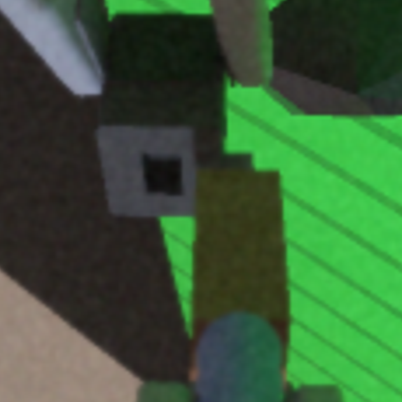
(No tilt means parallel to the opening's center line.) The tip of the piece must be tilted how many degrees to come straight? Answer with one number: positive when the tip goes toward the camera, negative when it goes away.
+19°

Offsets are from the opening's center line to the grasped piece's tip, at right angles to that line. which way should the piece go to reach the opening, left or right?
left

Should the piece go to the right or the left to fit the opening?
It should go to the left.

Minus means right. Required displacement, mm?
11 mm

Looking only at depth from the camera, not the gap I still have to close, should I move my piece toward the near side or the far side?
Toward the far side.

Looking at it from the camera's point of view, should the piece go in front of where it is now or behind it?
behind
